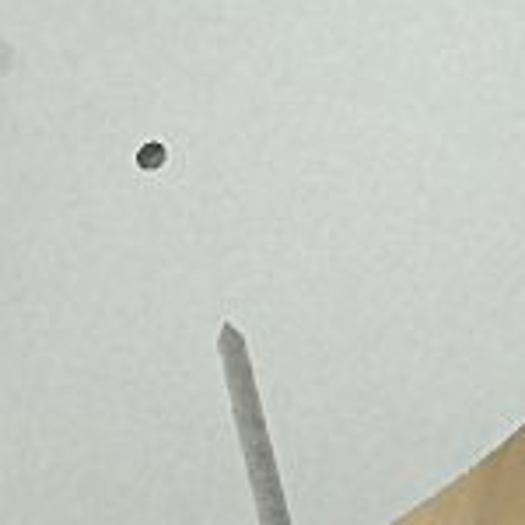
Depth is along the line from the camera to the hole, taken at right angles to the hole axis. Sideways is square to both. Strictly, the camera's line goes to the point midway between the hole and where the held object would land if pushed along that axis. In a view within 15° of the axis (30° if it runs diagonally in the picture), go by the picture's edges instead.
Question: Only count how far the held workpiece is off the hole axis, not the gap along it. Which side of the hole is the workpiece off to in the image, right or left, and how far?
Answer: Left, 0.6 mm
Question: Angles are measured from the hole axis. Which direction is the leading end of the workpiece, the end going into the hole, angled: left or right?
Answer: right
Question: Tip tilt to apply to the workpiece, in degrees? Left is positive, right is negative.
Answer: +5.7°
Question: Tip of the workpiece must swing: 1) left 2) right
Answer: 1
